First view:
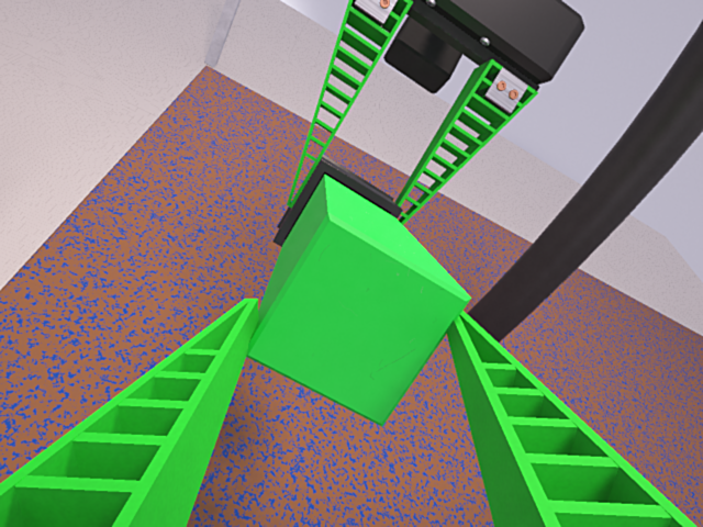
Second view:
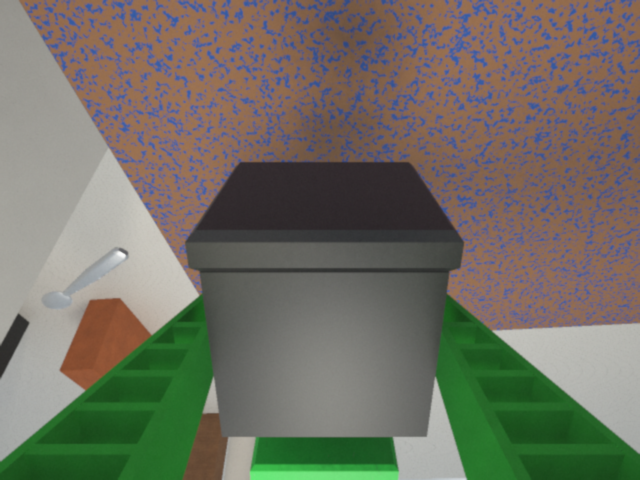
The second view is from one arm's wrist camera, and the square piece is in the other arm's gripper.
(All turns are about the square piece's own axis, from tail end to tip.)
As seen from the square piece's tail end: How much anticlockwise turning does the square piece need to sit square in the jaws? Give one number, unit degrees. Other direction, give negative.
29
